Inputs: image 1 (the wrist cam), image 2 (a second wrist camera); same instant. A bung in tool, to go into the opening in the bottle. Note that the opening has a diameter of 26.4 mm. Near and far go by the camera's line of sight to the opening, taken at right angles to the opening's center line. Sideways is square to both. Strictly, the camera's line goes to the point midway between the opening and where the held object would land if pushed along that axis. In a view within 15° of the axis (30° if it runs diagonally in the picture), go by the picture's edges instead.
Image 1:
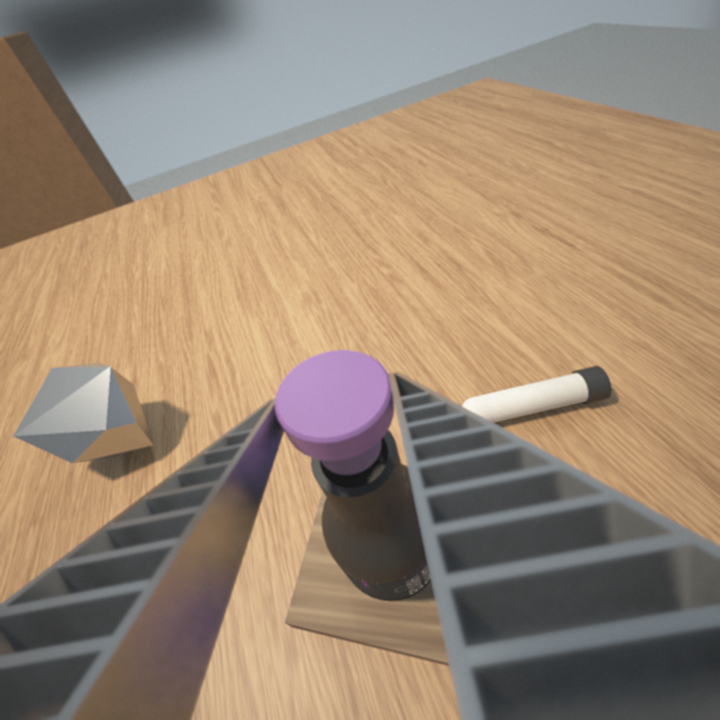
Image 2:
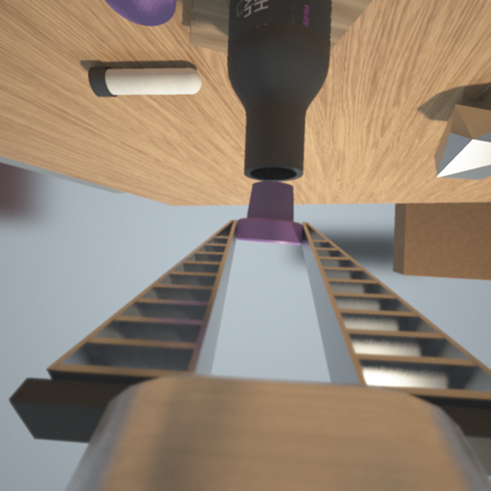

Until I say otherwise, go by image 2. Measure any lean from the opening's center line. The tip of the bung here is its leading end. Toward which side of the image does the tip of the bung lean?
Right
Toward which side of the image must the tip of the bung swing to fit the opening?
Left
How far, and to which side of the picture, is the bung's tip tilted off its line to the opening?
3° to the right
